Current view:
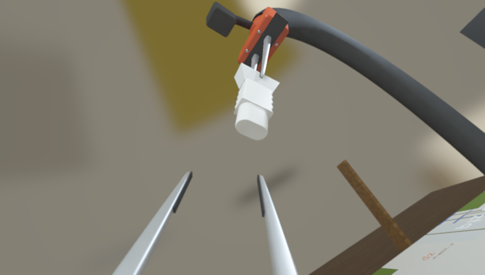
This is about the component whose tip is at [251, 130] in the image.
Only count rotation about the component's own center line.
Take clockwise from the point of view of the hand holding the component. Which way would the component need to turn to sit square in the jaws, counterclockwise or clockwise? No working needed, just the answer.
Counterclockwise
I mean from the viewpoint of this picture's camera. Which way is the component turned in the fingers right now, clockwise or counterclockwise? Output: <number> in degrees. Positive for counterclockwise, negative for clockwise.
6
